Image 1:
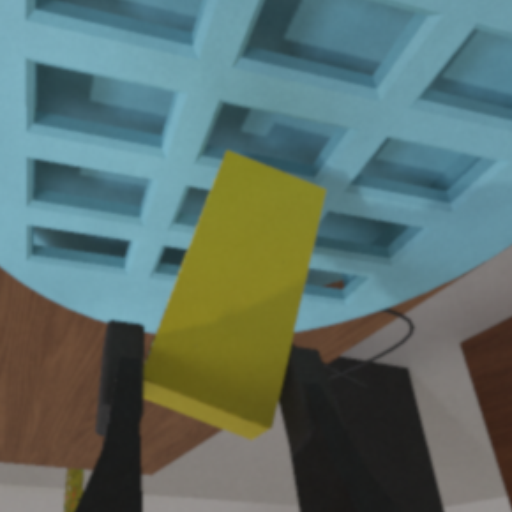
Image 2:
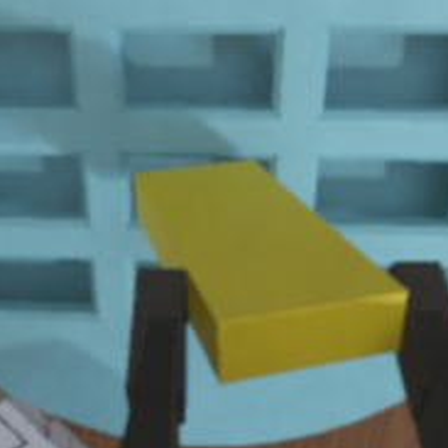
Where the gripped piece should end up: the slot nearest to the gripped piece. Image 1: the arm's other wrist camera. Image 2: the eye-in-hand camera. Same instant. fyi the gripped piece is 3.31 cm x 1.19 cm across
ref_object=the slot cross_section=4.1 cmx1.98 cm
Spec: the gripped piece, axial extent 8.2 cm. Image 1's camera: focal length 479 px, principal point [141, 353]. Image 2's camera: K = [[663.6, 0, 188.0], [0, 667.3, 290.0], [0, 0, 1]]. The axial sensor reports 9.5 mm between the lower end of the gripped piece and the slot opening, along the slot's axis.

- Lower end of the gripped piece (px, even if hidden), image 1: [269, 182]
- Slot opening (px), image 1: [273, 147]
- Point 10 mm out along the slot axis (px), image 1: [276, 170]
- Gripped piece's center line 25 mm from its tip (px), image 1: [251, 240]
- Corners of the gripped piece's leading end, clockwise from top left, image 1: [228, 150], [324, 188], [307, 212], [217, 176]
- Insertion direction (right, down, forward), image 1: [0.02, -0.90, 0.44]
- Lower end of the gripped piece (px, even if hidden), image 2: [194, 187]
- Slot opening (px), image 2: [197, 193]
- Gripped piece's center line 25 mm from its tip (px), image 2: [220, 219]
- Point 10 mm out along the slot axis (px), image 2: [195, 206]
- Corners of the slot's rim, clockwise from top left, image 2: [125, 158], [270, 160], [266, 226], [128, 223]
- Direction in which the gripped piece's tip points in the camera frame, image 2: [-0.24, -0.44, 0.87]
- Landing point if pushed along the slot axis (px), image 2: [196, 174]
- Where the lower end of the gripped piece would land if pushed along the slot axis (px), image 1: [266, 161]

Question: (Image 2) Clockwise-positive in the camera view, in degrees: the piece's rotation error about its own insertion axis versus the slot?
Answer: -2°

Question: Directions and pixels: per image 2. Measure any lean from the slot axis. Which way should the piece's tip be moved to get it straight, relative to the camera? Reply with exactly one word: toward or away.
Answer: toward

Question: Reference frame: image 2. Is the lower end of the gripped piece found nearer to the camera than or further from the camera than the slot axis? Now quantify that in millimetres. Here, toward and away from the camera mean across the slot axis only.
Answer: 5.4 mm nearer

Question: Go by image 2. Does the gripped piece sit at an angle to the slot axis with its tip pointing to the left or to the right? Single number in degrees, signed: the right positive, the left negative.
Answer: -17

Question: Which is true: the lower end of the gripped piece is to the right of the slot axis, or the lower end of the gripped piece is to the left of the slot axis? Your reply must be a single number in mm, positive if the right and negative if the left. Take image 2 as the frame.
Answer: -1.0

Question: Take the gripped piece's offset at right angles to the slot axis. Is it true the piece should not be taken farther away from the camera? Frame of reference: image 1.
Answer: Yes

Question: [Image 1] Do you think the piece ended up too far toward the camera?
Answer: No
